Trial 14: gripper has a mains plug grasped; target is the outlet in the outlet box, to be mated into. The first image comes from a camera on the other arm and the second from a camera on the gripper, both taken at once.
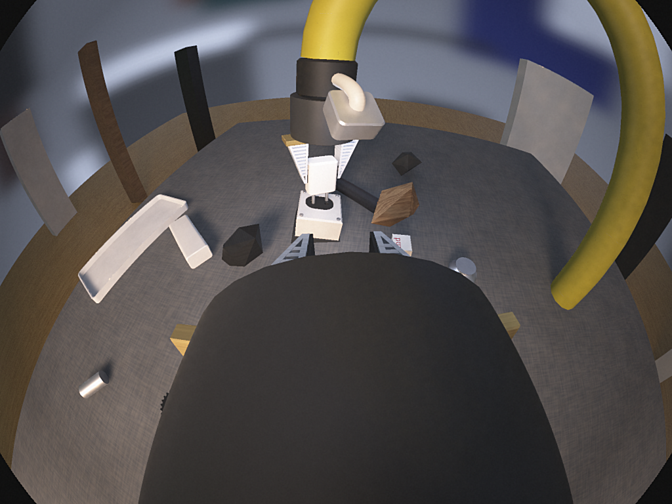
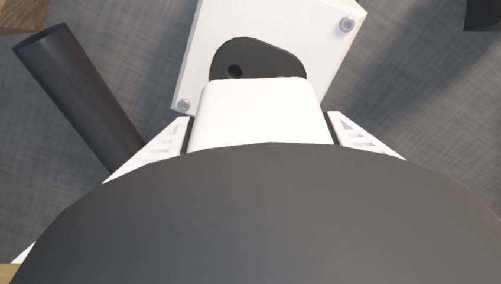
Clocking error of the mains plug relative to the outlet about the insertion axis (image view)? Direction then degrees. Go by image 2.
CCW 22 deg
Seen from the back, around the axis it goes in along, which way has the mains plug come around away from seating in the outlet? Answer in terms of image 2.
Counterclockwise
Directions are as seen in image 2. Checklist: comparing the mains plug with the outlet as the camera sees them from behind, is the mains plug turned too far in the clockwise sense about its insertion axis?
No
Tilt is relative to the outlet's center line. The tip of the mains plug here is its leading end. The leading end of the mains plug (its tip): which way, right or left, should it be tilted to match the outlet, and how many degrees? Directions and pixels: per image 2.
Right, 6°
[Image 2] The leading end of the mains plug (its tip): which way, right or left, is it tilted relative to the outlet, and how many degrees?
Left, 6°
